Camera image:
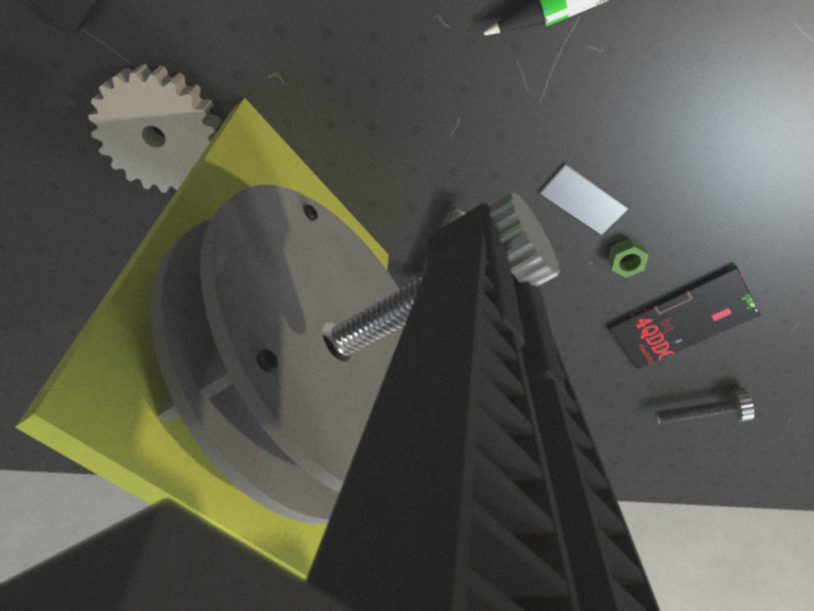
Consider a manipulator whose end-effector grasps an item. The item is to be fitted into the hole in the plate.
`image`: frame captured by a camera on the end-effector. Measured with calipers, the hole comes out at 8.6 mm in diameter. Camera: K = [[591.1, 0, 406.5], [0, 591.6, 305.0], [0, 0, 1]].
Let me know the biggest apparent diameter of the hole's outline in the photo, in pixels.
32 px
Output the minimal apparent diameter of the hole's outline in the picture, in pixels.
16 px
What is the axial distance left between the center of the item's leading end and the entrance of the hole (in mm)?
10.9 mm
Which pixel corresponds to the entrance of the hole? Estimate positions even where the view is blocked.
(337, 341)
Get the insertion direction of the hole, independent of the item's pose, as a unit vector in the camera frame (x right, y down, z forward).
[-0.80, 0.46, 0.39]
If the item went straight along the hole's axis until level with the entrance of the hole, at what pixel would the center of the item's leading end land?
(307, 360)
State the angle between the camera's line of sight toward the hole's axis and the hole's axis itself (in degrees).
59°
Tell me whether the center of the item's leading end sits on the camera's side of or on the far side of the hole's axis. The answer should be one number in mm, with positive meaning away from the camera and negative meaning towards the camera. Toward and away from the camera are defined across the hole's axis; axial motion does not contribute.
-16.6
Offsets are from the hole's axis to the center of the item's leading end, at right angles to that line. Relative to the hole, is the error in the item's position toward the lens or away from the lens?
Toward the lens
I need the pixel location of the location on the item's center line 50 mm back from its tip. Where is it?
(526, 238)
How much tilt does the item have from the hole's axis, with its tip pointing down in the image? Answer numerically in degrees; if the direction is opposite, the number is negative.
-1
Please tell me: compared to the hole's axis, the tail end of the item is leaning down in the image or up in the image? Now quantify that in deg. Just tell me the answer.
down, 1°
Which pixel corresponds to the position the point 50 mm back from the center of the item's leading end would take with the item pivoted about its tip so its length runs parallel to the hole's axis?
(525, 235)
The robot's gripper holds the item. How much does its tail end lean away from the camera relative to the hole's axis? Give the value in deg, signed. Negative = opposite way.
-1
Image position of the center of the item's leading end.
(341, 341)
